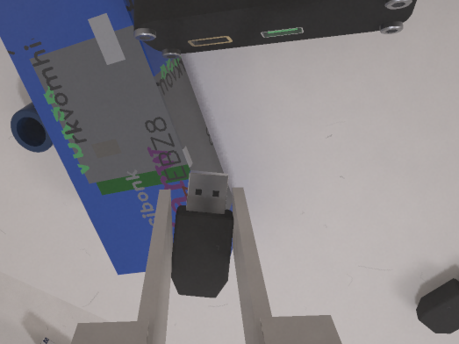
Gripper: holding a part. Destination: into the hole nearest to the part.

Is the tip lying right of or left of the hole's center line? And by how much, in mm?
Left, 1.5 mm
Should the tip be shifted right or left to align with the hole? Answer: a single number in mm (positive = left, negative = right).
-1.5
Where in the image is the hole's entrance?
(210, 41)
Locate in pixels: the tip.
(209, 173)
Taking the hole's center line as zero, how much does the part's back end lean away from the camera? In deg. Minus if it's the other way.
12
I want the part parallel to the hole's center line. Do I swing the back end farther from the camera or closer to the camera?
Closer
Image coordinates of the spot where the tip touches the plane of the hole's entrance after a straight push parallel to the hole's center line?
(205, 35)
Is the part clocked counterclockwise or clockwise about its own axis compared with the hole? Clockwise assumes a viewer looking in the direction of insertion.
Clockwise
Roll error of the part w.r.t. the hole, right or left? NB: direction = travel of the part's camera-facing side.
Right
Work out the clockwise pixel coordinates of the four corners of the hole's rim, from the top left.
(190, 41), (225, 36), (229, 41), (195, 45)
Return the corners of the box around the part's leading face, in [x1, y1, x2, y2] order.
[189, 169, 228, 176]
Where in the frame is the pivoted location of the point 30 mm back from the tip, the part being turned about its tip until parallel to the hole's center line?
(211, 274)
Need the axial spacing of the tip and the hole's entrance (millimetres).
44.3 mm
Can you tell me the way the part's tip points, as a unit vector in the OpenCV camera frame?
[0.10, -0.99, -0.06]
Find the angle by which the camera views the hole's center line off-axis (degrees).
72°
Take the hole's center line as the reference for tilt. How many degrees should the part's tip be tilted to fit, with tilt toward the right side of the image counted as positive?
-7°
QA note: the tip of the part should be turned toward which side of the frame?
Left
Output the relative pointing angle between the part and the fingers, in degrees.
76°
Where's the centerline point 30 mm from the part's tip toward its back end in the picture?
(199, 267)
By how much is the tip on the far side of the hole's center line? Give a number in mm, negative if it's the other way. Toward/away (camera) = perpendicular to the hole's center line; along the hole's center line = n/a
-6.6
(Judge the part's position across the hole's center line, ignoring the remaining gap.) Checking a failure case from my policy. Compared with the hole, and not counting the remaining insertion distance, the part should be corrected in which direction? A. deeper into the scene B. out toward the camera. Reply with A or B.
A
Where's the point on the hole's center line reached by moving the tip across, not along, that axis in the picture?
(213, 173)
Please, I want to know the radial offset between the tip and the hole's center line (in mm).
6.7 mm
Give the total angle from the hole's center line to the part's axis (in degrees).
14°
